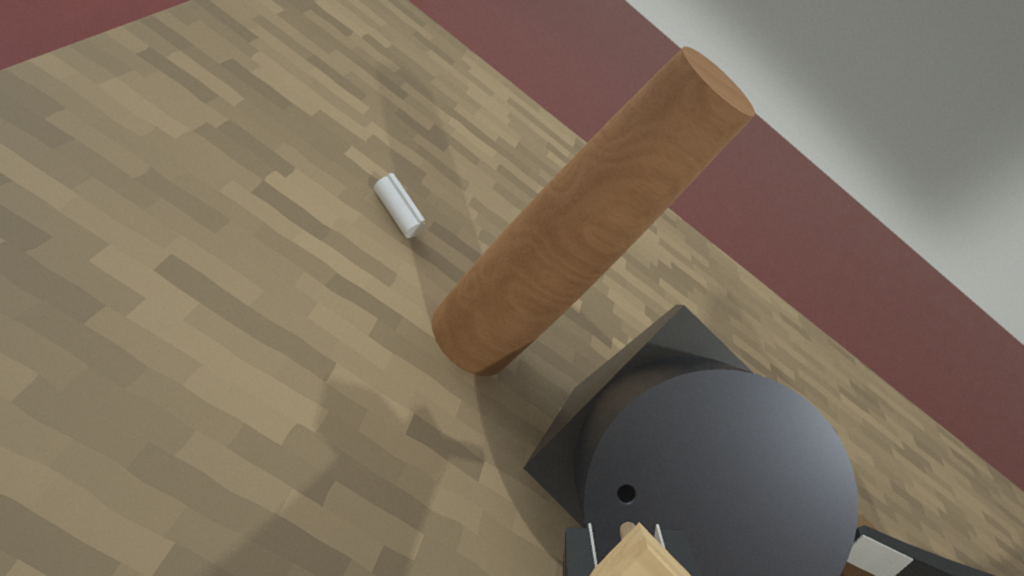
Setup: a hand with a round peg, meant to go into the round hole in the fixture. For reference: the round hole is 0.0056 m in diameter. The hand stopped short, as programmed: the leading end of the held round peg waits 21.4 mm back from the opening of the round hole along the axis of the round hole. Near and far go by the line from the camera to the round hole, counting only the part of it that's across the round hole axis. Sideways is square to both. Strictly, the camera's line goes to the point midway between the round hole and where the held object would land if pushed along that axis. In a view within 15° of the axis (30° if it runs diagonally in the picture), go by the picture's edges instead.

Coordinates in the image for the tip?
[628, 530]
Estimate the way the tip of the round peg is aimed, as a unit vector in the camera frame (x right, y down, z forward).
[0.12, 0.16, 0.98]
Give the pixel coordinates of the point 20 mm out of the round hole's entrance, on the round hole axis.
[636, 515]
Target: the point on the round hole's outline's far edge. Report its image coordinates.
[630, 502]
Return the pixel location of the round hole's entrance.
[626, 494]
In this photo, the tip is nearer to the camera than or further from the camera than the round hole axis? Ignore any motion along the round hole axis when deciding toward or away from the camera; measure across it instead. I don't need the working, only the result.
Further
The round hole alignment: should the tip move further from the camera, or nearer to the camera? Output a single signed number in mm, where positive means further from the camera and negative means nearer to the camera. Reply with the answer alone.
-2.5
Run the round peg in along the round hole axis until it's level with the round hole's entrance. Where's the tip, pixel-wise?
[618, 506]
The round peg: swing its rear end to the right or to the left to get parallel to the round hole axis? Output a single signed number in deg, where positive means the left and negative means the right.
-1
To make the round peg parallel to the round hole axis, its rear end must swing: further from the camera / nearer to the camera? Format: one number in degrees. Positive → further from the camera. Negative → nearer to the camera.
10
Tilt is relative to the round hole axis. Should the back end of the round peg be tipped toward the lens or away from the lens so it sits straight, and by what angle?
Away from the lens, 10°
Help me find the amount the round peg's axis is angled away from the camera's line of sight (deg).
11°
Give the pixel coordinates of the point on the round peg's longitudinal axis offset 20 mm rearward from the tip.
[632, 546]
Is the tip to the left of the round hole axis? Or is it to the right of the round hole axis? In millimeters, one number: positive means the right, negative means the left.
-4.0
